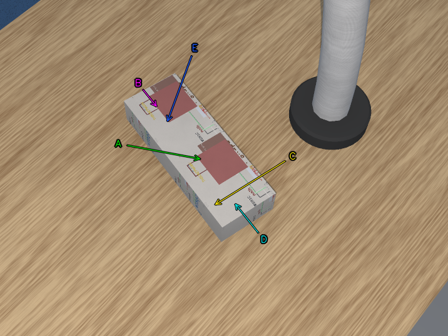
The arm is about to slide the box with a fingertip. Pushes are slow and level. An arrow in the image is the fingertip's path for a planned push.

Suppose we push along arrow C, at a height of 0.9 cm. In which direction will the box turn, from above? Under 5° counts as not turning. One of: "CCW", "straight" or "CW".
CW
